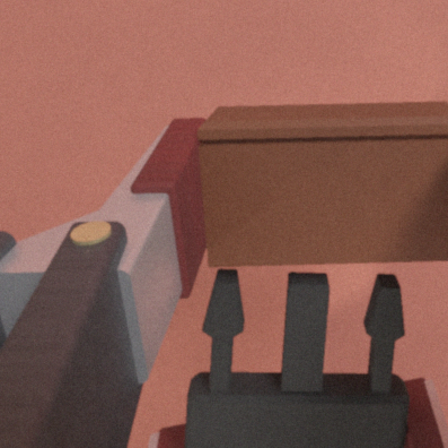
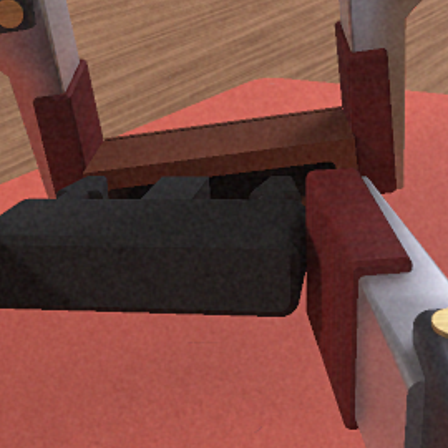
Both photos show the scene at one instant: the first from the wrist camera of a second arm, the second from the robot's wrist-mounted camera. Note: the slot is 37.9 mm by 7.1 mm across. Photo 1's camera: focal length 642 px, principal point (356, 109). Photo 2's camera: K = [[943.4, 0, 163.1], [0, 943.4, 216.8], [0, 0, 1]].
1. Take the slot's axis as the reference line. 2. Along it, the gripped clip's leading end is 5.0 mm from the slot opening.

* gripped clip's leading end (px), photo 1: (308, 278)
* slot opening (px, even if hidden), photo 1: (335, 247)
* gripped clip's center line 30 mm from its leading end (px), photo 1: (297, 426)
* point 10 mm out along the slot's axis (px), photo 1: (337, 295)
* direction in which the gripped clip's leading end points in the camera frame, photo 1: [0.08, -0.98, -0.15]
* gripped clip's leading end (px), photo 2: (187, 195)
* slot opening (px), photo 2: (221, 195)
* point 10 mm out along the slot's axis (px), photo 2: (219, 214)
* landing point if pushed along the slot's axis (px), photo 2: (189, 186)
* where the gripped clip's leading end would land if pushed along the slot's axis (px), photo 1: (307, 253)
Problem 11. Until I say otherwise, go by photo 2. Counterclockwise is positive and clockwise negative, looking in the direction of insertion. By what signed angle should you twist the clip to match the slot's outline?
+6°
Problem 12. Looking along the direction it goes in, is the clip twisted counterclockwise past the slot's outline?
No.
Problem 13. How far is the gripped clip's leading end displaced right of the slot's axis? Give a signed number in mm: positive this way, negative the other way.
-5.5
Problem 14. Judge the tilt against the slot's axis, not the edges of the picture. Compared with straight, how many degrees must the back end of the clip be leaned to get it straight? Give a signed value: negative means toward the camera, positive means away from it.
+2°
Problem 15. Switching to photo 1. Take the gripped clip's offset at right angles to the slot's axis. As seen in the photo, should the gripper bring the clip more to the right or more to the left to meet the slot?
It should bring it more to the right.
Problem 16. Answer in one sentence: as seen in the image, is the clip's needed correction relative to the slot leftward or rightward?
Its needed correction is rightward.
